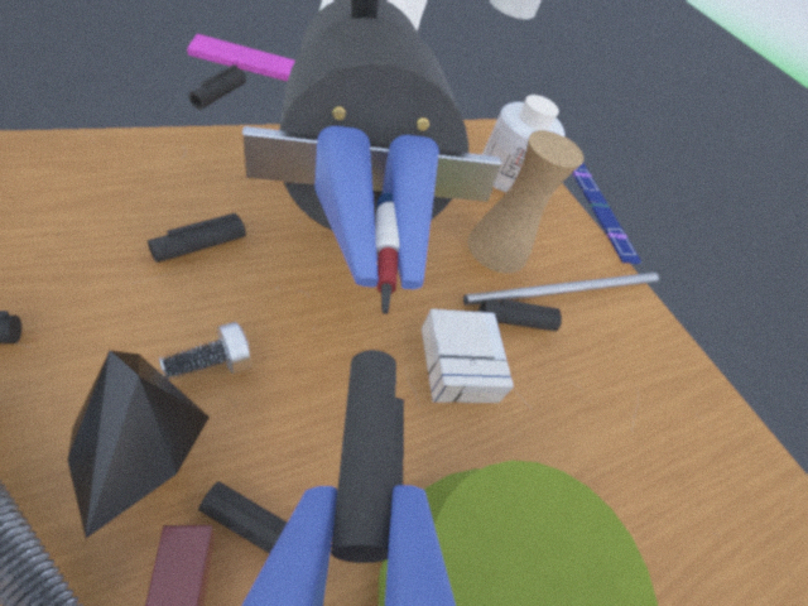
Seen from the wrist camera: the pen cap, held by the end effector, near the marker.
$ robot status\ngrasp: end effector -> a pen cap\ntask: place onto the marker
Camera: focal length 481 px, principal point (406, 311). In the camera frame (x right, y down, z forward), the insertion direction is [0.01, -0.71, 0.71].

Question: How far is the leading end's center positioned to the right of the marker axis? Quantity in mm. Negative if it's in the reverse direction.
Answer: -2
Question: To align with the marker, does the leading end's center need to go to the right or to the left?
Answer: right
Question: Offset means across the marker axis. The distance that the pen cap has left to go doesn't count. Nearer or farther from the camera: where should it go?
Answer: farther
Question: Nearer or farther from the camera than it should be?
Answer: nearer
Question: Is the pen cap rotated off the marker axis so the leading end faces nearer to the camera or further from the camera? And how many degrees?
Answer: 3° nearer
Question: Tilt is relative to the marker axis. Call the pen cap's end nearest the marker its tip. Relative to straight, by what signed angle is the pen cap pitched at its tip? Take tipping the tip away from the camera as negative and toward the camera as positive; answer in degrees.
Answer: +3°
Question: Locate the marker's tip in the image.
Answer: (385, 311)
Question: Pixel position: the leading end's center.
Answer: (373, 363)
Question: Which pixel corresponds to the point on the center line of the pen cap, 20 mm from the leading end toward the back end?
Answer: (369, 429)
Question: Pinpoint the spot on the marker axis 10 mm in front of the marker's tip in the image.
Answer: (383, 336)
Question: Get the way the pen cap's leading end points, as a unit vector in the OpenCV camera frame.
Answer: [0.01, -0.74, 0.67]
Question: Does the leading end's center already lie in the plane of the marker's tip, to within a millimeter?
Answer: no
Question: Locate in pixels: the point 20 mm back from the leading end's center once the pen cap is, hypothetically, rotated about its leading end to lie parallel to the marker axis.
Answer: (369, 427)
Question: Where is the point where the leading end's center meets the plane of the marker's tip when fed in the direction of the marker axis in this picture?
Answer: (377, 308)
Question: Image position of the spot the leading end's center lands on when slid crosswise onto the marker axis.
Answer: (382, 366)
